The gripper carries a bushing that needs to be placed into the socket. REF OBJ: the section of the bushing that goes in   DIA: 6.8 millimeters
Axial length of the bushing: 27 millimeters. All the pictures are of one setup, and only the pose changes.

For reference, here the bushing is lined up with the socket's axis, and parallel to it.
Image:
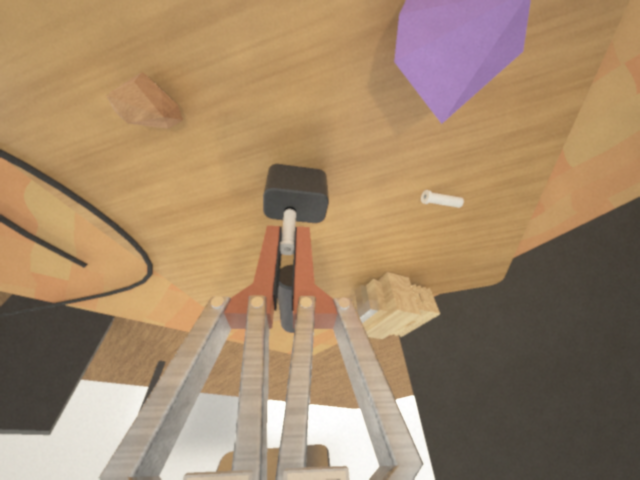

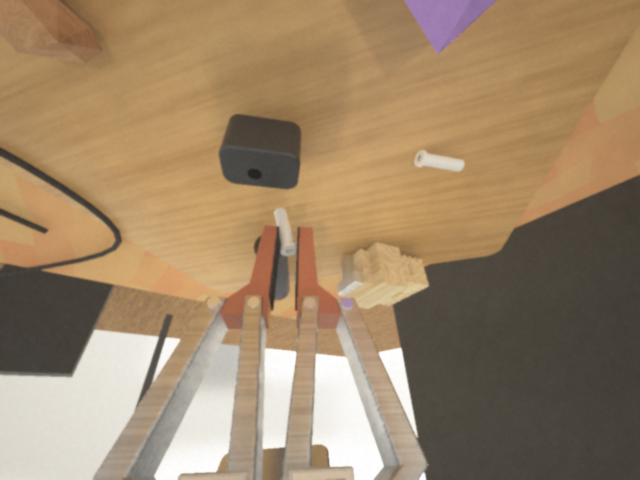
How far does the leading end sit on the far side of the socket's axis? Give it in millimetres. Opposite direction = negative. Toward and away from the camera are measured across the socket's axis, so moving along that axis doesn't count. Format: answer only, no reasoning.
+22.2

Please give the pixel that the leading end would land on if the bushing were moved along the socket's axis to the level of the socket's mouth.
(280, 207)

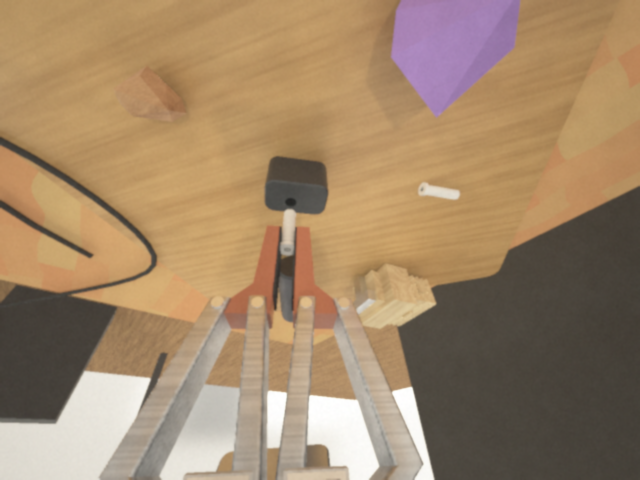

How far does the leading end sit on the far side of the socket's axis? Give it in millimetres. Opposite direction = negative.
-0.1

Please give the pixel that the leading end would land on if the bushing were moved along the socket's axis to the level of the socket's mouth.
(290, 202)

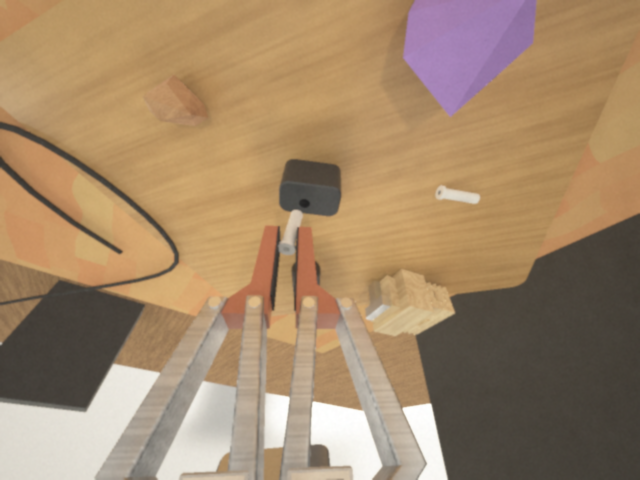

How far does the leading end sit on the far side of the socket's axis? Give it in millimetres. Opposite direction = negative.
-0.9

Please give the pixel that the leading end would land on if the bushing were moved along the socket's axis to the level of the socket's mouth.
(299, 201)

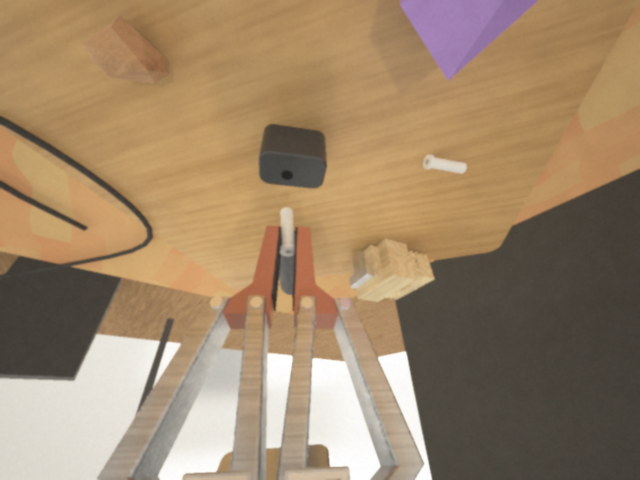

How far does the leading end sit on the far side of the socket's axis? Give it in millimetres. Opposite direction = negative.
+11.6

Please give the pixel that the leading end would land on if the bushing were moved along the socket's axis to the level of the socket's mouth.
(288, 190)

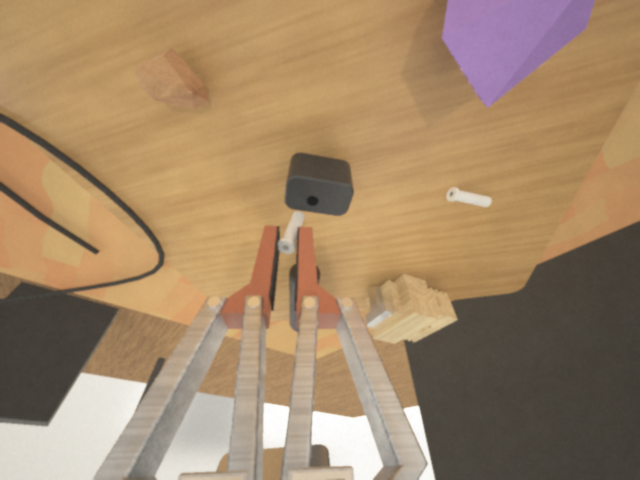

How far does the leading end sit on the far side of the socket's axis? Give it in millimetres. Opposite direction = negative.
+9.9

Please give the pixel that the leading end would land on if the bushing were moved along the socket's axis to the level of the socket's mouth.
(299, 213)

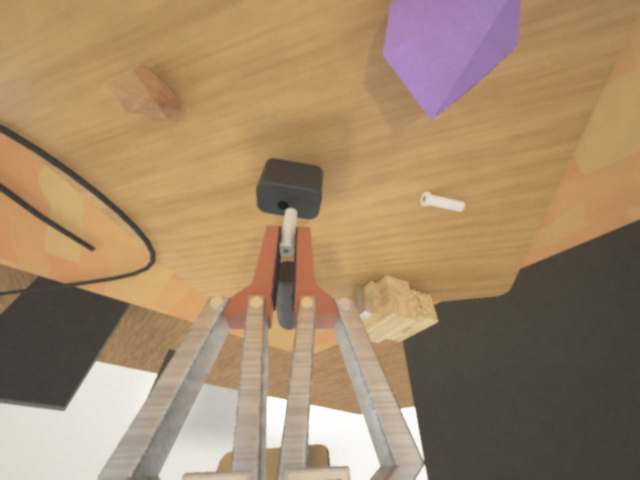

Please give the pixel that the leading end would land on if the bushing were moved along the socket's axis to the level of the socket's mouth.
(292, 206)
